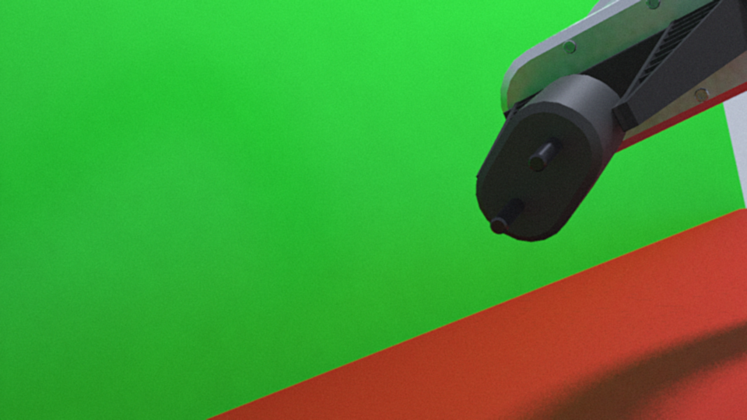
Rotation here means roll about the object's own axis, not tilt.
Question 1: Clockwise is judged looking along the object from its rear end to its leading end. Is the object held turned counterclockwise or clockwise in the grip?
clockwise
